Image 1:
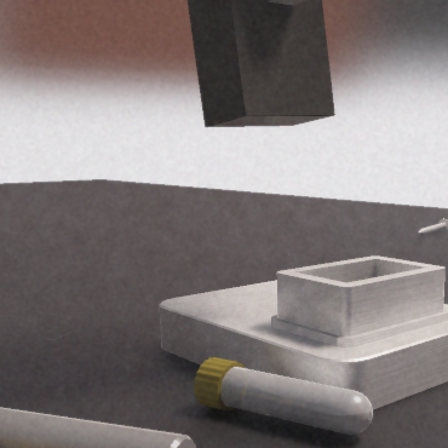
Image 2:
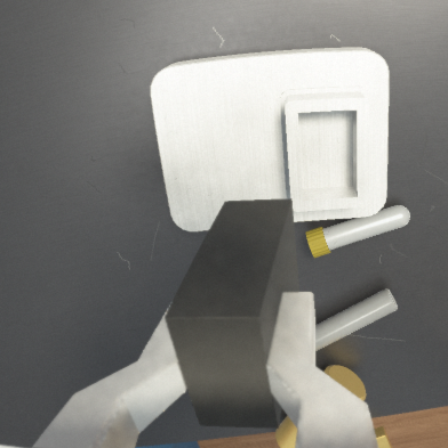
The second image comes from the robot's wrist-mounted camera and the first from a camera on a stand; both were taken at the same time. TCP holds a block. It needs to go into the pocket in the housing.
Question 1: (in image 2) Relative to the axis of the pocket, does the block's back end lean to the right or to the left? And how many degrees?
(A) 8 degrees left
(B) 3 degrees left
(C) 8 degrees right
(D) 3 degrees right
A
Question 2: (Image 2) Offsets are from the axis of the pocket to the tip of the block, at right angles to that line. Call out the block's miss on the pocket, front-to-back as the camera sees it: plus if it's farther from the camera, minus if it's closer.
+15 mm
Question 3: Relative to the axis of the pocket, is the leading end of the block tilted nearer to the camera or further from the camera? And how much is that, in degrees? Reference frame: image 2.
1 degree nearer
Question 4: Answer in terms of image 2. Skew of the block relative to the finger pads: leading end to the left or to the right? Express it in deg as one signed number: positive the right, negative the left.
0
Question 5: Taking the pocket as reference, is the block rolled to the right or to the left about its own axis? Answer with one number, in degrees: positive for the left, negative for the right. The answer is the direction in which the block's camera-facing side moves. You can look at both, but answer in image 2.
0
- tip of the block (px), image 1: (271, 121)
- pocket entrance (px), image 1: (362, 269)
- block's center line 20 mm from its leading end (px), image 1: (263, 57)
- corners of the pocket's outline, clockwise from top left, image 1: (295, 272), (376, 258), (427, 267), (346, 282)
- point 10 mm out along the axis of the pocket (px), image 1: (363, 239)
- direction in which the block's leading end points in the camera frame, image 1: [0.12, 0.99, 0.13]
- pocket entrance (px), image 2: (328, 156)
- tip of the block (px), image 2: (264, 249)
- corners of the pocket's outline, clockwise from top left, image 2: (297, 112), (356, 109), (357, 197), (302, 200)
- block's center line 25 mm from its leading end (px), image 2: (250, 292)
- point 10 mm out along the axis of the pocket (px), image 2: (331, 163)
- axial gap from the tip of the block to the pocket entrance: 47 mm
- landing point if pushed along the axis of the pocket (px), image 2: (266, 197)
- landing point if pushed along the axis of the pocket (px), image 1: (273, 264)
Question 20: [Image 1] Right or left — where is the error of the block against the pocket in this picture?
Left
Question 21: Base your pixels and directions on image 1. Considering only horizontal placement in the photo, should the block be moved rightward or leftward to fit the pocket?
It should be moved rightward.
